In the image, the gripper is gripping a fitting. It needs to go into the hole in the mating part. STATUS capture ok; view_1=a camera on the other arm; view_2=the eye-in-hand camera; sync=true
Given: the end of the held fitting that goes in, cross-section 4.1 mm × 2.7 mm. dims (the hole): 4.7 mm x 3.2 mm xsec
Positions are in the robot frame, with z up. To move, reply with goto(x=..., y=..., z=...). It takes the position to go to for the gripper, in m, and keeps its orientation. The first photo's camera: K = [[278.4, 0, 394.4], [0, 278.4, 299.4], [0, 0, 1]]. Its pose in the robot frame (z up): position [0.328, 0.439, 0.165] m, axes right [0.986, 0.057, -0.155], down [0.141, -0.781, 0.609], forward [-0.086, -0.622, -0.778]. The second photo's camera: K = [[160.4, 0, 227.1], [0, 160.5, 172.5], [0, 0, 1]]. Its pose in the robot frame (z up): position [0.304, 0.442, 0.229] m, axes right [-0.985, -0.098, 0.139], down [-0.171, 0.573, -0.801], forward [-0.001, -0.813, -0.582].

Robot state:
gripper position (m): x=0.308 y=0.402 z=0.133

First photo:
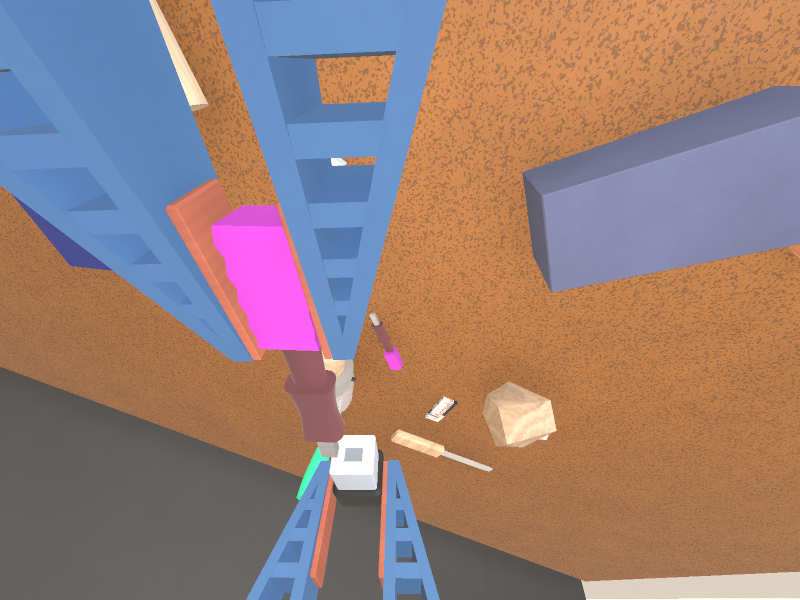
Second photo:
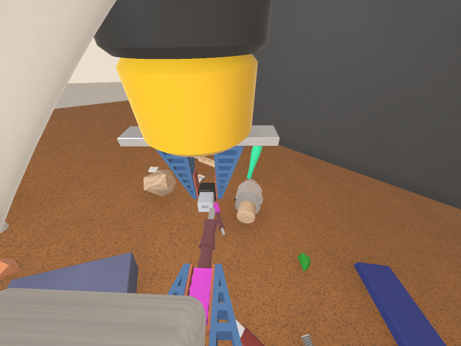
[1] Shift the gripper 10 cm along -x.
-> goto(x=0.208, y=0.402, z=0.133)
